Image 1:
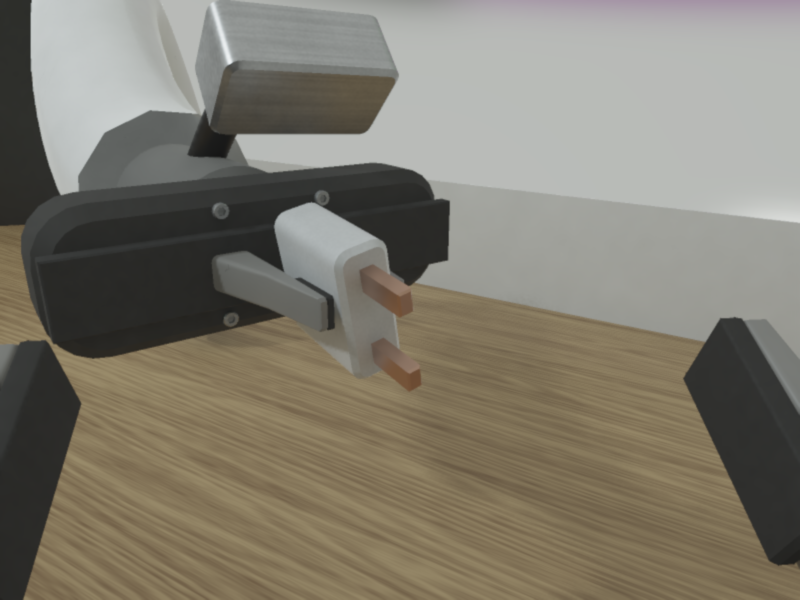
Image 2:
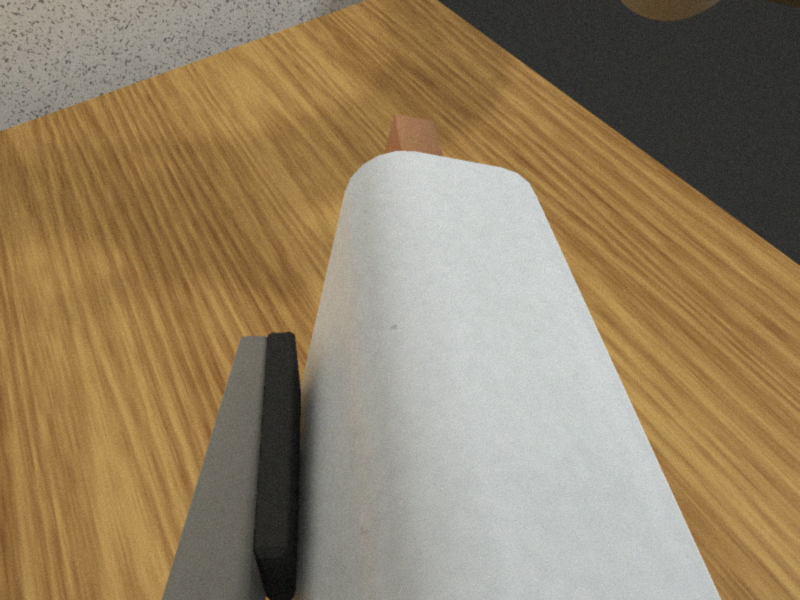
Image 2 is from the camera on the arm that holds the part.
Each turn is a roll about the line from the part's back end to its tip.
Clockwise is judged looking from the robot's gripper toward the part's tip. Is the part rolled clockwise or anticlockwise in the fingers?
Clockwise
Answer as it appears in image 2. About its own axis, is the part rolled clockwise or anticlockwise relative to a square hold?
Clockwise
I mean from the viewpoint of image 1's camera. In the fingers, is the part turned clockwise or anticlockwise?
Anticlockwise
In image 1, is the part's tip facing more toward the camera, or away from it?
Toward
